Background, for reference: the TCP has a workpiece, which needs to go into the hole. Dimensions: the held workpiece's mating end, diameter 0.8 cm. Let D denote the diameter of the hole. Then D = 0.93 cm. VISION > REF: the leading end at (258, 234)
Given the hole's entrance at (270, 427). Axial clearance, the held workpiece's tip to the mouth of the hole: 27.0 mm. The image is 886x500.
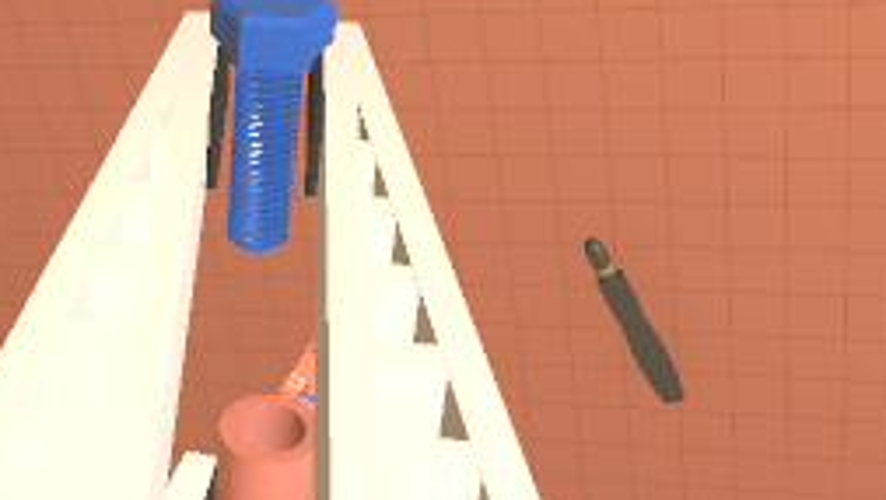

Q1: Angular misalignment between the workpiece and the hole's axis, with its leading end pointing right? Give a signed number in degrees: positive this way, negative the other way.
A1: 0.0
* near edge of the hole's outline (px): (268, 453)
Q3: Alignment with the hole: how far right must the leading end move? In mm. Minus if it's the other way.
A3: 3
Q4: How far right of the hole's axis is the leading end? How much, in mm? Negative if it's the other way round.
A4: -3
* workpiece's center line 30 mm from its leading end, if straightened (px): (273, 11)
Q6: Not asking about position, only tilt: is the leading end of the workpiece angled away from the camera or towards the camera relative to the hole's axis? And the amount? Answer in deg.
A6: away, 3.8°
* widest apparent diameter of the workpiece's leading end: 62 px
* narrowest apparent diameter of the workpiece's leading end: 37 px
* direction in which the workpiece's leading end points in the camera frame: [-0.07, 0.91, 0.41]
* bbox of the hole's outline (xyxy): [234, 404, 305, 453]
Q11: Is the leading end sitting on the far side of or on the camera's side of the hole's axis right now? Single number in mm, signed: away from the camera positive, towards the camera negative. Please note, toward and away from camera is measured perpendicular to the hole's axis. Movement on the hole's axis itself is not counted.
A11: 3
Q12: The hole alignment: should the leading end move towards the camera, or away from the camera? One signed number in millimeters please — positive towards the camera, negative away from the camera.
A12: 3
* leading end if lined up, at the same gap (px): (284, 248)
